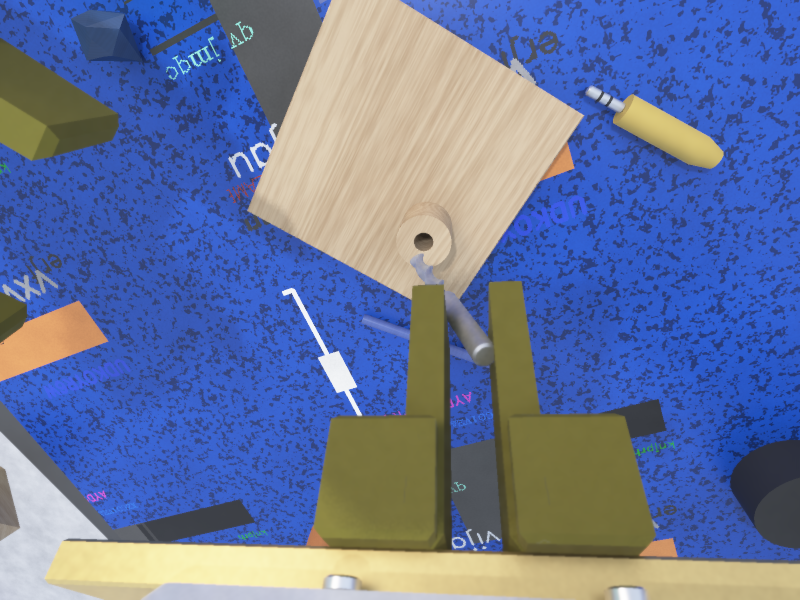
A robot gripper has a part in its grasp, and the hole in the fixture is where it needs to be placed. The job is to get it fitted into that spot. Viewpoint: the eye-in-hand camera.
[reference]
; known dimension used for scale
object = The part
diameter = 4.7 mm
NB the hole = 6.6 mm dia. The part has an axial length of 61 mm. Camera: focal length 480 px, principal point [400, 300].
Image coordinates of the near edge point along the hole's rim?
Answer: [425, 233]
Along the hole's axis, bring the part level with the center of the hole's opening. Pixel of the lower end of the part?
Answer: [422, 233]
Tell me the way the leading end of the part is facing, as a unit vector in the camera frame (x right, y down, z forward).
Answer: [-0.17, -0.36, 0.92]
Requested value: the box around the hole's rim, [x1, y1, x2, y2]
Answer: [414, 233, 433, 251]
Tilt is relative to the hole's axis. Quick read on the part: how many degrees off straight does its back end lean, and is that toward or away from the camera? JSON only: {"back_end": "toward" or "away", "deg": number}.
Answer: {"back_end": "toward", "deg": 7}
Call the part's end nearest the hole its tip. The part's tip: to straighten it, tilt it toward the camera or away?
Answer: Toward, by 7°.
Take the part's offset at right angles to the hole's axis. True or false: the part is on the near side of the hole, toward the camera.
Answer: True
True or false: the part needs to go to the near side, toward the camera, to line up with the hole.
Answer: False
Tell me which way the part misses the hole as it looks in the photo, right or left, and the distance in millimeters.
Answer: Left, 1.0 millimeters
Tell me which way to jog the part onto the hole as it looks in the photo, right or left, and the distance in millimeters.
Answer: Right, 1.0 millimeters
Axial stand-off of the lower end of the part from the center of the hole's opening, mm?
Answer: 24.9 mm
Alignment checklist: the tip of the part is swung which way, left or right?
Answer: left
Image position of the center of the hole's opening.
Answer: [423, 242]
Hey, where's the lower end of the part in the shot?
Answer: [416, 258]
